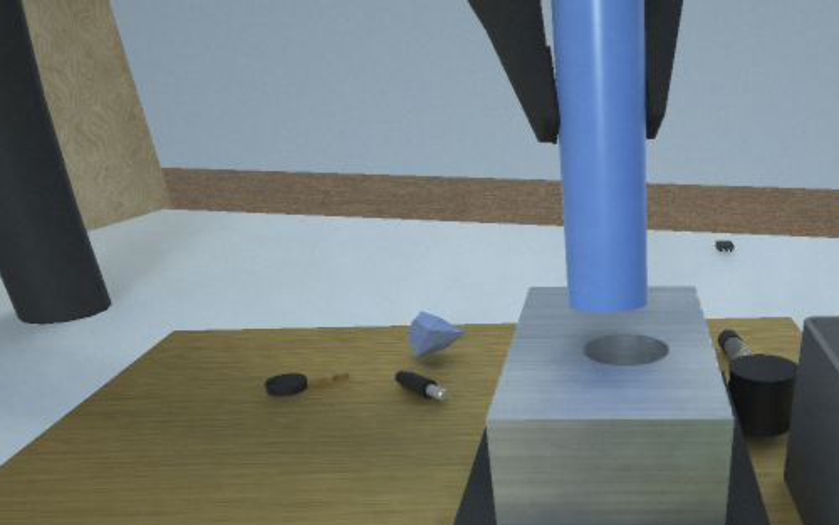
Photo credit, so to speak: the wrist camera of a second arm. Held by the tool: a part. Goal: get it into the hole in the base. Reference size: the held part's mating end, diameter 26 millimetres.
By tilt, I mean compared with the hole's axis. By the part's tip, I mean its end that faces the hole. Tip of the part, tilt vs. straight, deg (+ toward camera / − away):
7°
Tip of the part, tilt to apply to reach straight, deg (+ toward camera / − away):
-7°
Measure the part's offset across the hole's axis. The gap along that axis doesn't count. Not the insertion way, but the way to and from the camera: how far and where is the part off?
18 mm too far from the camera
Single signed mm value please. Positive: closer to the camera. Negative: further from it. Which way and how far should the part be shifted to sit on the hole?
18
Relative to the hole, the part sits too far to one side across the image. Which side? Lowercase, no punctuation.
left
